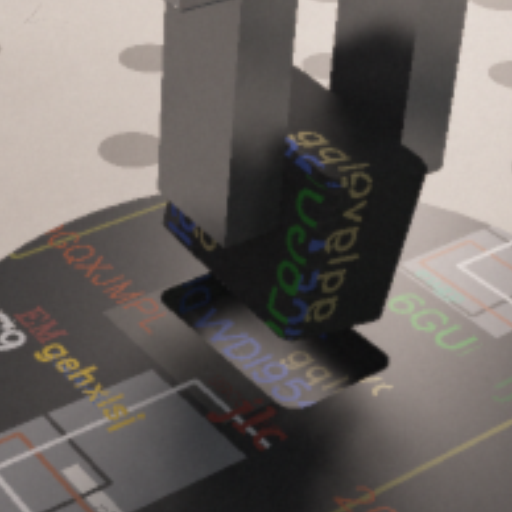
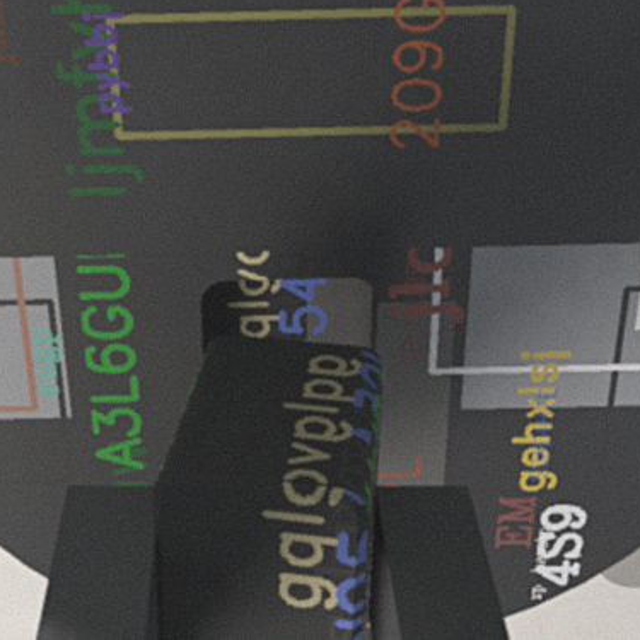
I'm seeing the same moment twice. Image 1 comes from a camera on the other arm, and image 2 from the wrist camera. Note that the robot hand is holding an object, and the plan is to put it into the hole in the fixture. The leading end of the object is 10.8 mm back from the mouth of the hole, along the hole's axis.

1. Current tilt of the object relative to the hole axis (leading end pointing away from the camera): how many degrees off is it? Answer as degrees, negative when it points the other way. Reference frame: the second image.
5
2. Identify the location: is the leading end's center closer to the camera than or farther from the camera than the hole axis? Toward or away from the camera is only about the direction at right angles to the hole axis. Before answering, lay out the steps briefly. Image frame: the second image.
The second image: leading end at x=292, y=462, hole at x=289, y=400
The first image: leading end at x=268, y=271, hole at x=271, y=327
Let g be the gap along the axis, d the offset away from the second image's camera, and s the offset to the right in the second image
s ≈ -0.2 mm
In the second image it looks 8.1 mm out along the axis: 0.6 g + 0.8 d = 8.1
In the first image it looks -1.3 mm across the axis (right is positive): -0.69 d - 0.73 s = -1.3
Solving: g = 10.7 mm, d = 2.1 mm
Answer: Farther
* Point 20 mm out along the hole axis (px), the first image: x=277, y=233
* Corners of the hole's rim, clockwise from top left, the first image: x=152, y=294, x=255, y=253, x=399, y=363, x=290, y=414
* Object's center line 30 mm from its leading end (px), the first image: x=309, y=121
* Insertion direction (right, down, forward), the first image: [-0.01, 0.87, 0.49]
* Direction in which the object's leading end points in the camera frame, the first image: [-0.19, 0.87, 0.45]
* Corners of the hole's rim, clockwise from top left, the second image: x=199, y=281, x=378, y=277, x=371, y=507, x=210, y=510
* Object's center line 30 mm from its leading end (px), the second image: x=257, y=625
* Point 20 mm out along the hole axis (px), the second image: x=296, y=497
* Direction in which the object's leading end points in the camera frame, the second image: [0.17, -0.37, 0.91]
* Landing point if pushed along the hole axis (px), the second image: x=289, y=411
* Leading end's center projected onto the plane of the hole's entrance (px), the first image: x=264, y=321
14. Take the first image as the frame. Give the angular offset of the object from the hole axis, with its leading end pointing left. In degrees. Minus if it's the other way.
10
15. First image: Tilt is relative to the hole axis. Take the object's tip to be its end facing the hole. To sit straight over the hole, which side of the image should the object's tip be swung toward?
Right
